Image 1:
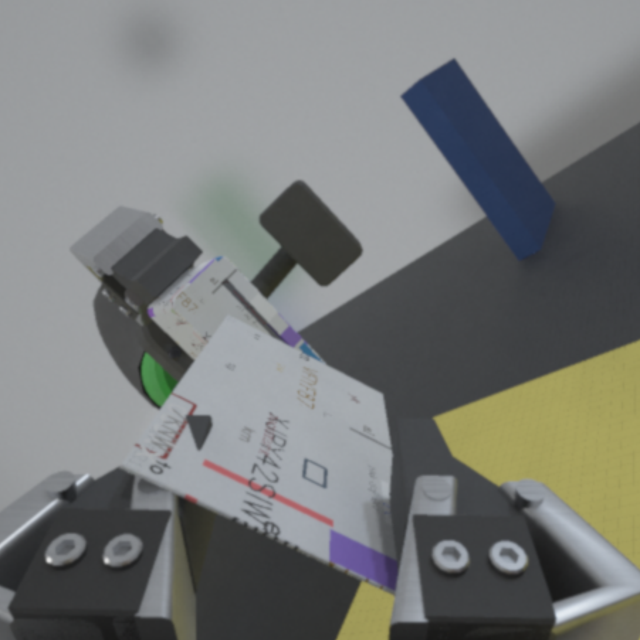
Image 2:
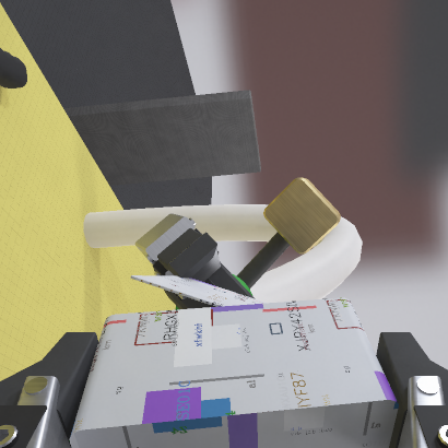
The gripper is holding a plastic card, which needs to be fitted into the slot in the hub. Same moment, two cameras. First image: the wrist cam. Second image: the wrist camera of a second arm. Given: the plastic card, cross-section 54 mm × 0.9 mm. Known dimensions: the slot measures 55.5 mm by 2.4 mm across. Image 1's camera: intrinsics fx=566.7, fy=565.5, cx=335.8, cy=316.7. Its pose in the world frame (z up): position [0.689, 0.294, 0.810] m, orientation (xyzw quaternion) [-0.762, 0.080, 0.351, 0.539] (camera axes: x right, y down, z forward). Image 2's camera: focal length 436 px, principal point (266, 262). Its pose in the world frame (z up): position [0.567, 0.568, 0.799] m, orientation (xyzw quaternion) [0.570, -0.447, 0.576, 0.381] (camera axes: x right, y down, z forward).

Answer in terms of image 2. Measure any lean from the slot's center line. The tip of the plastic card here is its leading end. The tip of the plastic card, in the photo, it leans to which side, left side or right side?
left
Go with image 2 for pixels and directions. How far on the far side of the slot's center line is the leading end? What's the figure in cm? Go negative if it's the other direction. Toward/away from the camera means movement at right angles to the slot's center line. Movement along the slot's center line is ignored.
0.0
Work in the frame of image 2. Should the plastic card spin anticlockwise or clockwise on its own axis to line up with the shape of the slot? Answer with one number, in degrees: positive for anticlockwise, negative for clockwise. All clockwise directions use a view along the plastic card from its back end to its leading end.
-20
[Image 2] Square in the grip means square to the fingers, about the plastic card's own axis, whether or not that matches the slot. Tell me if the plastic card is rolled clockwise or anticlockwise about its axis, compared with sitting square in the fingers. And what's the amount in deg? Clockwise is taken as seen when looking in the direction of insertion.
28 deg clockwise
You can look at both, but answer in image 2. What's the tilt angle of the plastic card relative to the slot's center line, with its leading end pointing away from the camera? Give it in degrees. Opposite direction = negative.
-34
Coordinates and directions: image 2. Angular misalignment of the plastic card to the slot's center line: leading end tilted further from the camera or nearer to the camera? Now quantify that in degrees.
34 deg nearer
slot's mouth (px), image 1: (283, 343)
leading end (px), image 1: (306, 356)
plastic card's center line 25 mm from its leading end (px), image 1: (300, 388)
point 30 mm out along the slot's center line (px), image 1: (327, 343)
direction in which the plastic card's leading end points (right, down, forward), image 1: [0.01, -0.28, 0.96]
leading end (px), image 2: (214, 304)
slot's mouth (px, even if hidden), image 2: (234, 321)
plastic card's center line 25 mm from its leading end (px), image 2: (223, 300)
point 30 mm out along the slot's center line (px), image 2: (229, 265)
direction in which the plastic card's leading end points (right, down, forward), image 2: [-0.01, -0.04, -1.00]
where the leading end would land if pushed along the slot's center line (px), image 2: (215, 322)
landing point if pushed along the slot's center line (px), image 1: (295, 355)
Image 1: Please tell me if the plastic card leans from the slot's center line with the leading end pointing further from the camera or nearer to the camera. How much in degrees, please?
29 deg further
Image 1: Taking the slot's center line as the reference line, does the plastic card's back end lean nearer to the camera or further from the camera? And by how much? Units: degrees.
29 deg nearer
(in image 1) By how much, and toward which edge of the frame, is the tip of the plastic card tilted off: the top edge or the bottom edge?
20° toward the top edge
